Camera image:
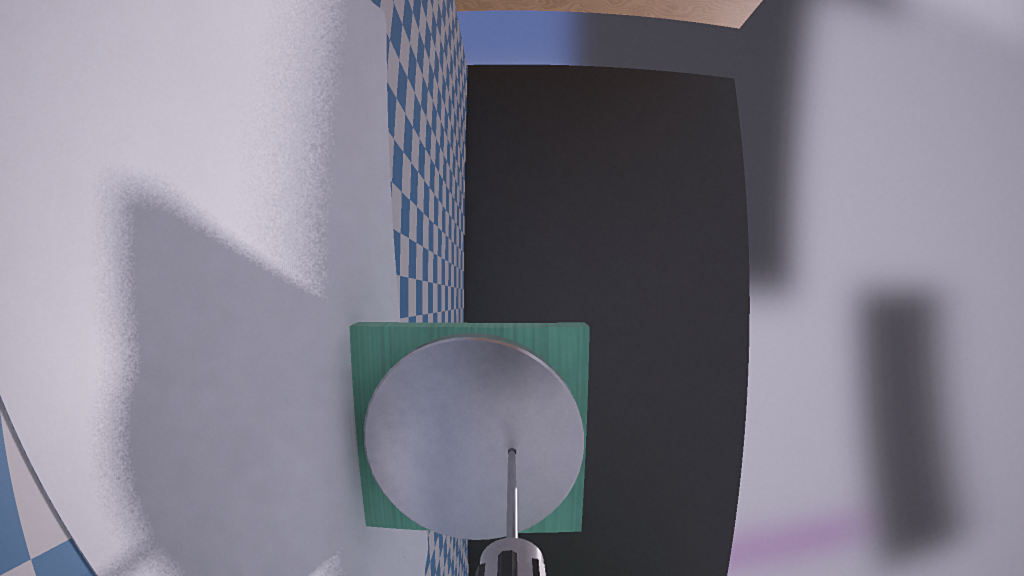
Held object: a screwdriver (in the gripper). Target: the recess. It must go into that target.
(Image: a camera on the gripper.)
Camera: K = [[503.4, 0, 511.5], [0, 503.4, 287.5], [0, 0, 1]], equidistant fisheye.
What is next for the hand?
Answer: It's lined up and straight, so push it straight in.
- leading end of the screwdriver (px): (511, 453)
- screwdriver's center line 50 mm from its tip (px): (511, 518)
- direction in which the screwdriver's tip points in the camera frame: [0.00, -0.07, 1.00]
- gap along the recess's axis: 1.3 mm
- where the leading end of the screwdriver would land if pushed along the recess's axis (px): (511, 452)
